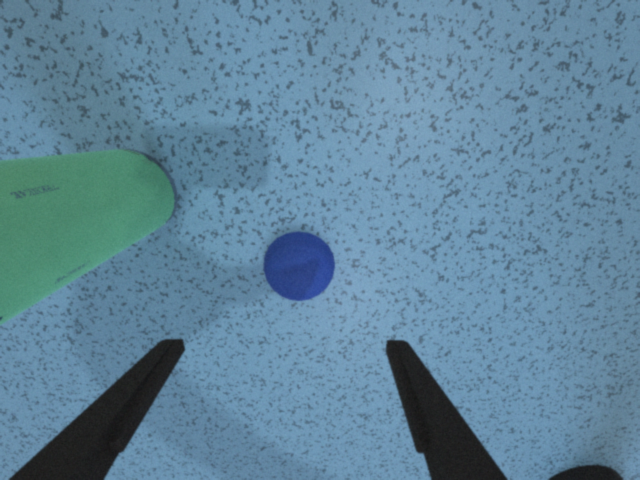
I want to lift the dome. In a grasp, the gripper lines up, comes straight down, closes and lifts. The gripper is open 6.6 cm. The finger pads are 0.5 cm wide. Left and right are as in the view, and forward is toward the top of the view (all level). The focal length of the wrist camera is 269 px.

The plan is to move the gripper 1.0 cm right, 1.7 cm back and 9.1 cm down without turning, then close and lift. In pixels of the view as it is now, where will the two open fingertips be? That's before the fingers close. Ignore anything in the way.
(267, 263) and (366, 264)

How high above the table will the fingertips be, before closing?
1.6 cm

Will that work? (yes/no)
no

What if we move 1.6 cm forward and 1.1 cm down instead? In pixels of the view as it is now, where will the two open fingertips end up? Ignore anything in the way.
(191, 282) and (382, 284)

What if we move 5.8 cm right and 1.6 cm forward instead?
(365, 301) and (578, 303)

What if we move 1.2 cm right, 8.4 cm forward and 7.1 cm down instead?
(247, 83) and (391, 86)

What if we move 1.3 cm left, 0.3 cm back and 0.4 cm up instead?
(139, 360) and (345, 361)
